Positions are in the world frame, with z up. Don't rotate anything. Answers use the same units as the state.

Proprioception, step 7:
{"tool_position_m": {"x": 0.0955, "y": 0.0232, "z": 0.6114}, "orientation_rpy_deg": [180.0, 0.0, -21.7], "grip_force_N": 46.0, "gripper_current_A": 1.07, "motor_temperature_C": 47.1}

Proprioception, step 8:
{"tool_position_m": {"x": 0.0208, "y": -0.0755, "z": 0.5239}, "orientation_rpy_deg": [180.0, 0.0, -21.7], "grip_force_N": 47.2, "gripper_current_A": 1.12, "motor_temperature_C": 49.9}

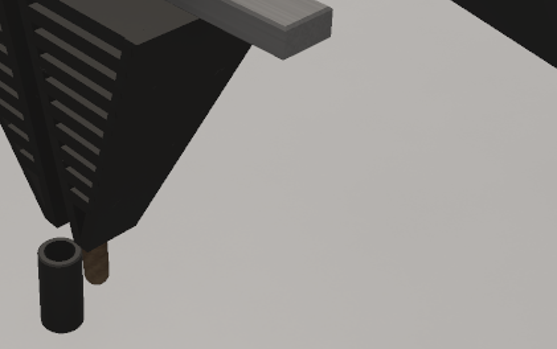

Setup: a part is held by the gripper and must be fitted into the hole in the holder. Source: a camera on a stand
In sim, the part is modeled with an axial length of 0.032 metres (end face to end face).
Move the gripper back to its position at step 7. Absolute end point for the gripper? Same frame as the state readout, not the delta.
{"x": 0.0955, "y": 0.0232, "z": 0.6114}

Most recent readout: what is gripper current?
1.12 A

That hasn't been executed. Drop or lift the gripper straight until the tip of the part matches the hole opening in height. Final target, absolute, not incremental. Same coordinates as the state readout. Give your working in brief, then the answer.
Now at {"x": 0.0208, "y": -0.0755, "z": 0.5239}
Move by {"x": 0.0000, "y": 0.0000, "z": -0.0002}
x: 0.0208 + 0.0000 = 0.0208
y: -0.0755 + 0.0000 = -0.0755
z: 0.5239 - 0.0002 = 0.5237
So: {"x": 0.0208, "y": -0.0755, "z": 0.5237}
